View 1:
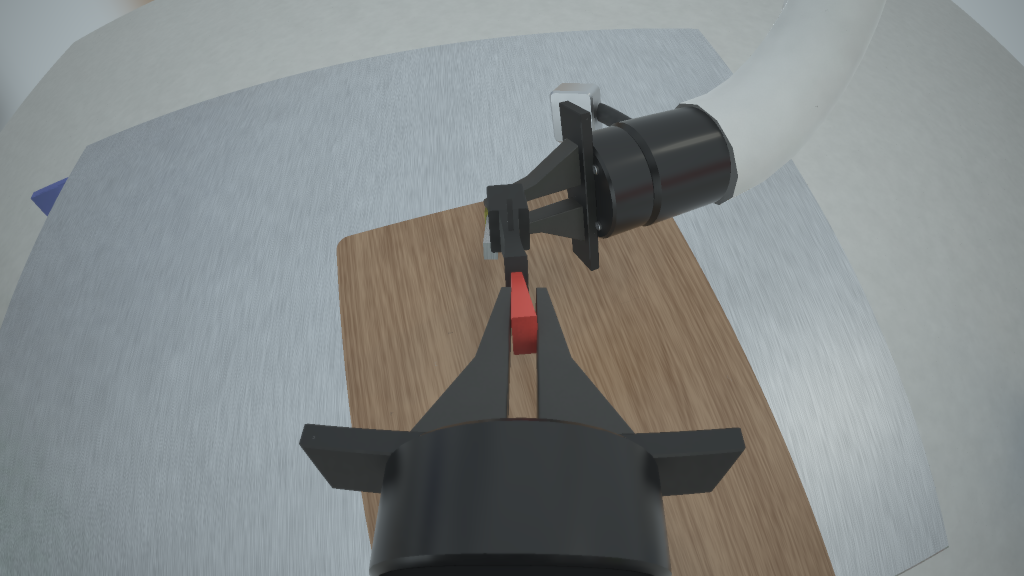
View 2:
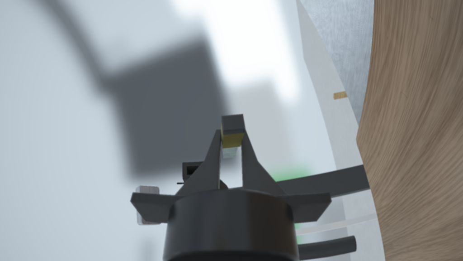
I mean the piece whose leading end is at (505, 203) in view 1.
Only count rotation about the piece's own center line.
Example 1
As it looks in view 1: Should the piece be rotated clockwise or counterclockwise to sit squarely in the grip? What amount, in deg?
2 deg clockwise
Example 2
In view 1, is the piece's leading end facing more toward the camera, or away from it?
away
